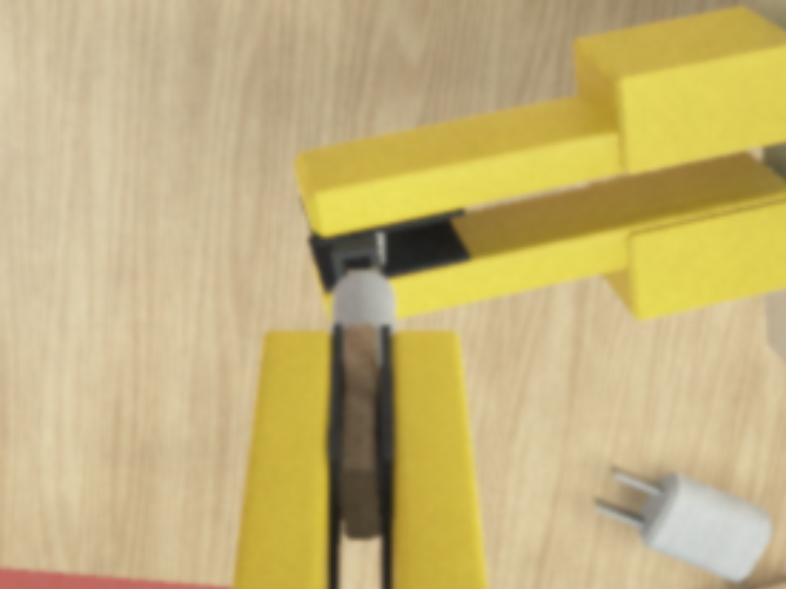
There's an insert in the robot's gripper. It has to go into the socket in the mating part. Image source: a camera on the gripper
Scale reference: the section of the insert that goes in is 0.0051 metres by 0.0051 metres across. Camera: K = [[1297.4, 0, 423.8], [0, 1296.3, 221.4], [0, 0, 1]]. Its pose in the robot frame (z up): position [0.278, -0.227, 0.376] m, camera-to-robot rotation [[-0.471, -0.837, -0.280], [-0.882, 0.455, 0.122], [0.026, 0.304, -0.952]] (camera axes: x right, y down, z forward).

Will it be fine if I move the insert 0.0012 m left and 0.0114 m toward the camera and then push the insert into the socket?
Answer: Not yet. That move goes the wrong way. Twist the insert 4° counterclockwise, as seen from its back end. Shift the insert 0.0012 m left and 0.0114 m away from the camera. Then guide it straight in.

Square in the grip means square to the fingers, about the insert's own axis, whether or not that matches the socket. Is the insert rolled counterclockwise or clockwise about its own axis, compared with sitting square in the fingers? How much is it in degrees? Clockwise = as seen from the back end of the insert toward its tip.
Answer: Can't tell exactly from this view: probably between 8° clockwise and 20° counterclockwise. A closer look or another angle would help.

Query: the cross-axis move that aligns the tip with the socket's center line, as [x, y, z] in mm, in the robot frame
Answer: [-9.1, 6.8, -1.4]

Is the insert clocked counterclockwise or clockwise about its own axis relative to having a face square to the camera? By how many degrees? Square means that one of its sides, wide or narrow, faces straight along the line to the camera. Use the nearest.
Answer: Unclear from this view: probably between 9° clockwise and 19° counterclockwise. I'd look again from closer, or from another side.

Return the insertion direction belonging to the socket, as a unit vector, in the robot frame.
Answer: [0.12, -0.06, -0.99]

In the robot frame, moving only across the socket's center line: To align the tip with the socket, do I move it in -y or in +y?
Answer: +y

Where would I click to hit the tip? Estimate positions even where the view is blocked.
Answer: (364, 283)

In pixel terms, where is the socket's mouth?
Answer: (357, 270)

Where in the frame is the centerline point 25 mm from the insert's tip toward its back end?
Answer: (362, 362)

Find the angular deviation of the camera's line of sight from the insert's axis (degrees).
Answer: 28

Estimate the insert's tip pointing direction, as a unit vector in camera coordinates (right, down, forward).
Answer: [-0.03, -0.42, 0.90]

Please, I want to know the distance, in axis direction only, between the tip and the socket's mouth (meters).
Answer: 0.0264

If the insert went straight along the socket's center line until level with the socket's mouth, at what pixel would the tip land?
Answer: (365, 215)

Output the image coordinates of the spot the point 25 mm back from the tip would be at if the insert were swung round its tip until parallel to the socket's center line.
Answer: (362, 362)
